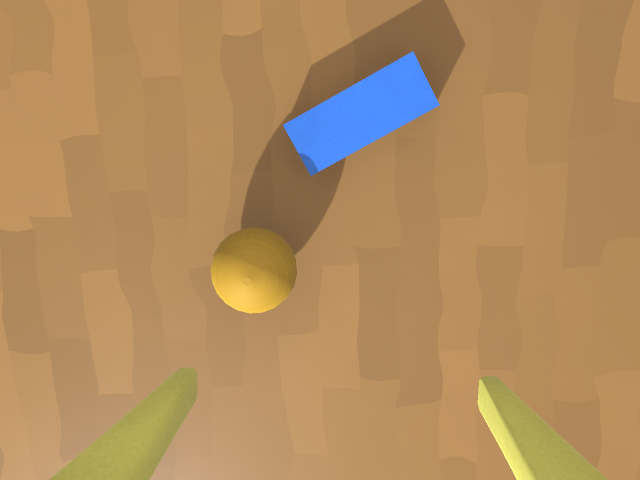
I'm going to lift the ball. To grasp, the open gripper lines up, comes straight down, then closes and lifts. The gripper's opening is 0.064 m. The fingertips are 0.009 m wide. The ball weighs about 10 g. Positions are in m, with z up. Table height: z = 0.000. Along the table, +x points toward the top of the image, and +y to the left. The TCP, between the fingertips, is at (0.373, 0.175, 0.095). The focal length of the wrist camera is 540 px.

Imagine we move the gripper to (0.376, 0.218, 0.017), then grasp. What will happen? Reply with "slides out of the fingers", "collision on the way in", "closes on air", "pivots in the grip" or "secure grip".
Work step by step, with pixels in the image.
Open fingertips: (136, 278) and (307, 282)
Their height above the table: 0.017 m
Way in: clear.
The fingers overlap it by 0.015 m from their tips.
Width at the pads: 0.030 m
Once gripped, the pads press on it about 10° from head-on.
Weight: about 10 g
Center of mass: (254, 270), 0.004 m horizontally from the middle of where it's gripped
The pads can hold that.
Answer: secure grip
